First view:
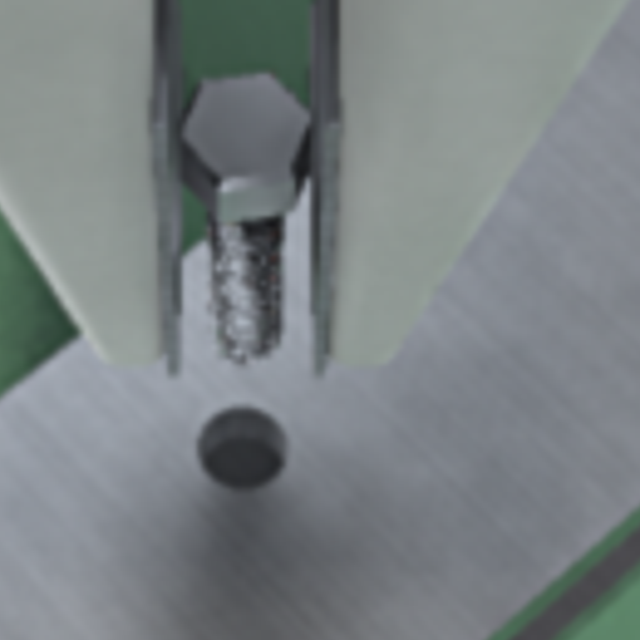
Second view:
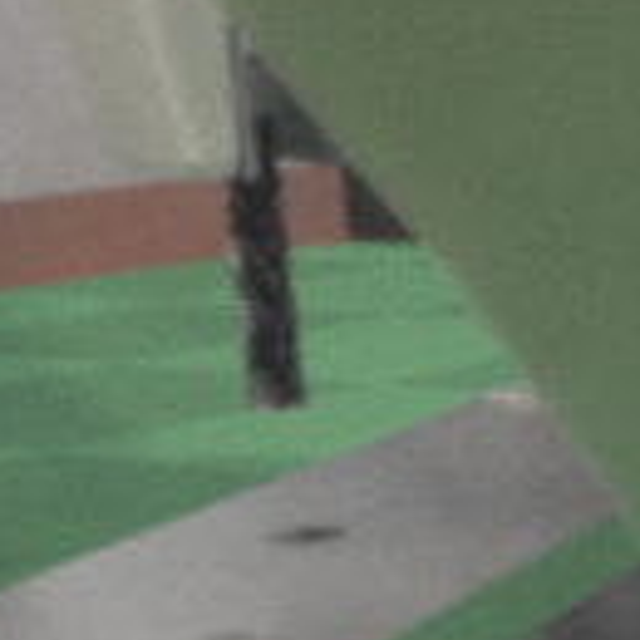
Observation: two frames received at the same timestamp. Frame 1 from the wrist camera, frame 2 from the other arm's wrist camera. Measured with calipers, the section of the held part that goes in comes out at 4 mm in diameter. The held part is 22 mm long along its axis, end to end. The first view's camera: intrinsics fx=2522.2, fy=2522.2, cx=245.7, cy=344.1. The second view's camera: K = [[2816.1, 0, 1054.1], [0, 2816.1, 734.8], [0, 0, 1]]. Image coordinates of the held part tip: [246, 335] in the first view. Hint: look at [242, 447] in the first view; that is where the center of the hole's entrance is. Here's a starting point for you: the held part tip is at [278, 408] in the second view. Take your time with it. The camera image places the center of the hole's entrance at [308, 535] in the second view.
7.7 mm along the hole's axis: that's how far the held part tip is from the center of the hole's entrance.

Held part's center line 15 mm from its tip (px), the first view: [246, 199]

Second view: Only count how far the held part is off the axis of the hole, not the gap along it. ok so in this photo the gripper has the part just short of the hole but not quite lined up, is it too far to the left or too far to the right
too far to the left

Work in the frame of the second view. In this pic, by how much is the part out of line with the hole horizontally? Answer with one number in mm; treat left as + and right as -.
+0.9 mm
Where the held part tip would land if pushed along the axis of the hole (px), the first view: [246, 395]
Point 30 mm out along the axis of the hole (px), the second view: [253, 48]
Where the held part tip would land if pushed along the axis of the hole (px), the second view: [292, 526]

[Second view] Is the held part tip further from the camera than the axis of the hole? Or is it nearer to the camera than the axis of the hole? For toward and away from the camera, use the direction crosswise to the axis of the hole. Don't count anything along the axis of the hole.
Further

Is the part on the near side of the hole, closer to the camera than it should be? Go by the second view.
No
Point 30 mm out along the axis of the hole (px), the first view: [242, 181]
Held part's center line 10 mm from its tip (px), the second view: [260, 250]

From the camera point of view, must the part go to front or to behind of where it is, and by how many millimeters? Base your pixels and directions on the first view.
To front, 3.3 mm

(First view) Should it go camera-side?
Yes.
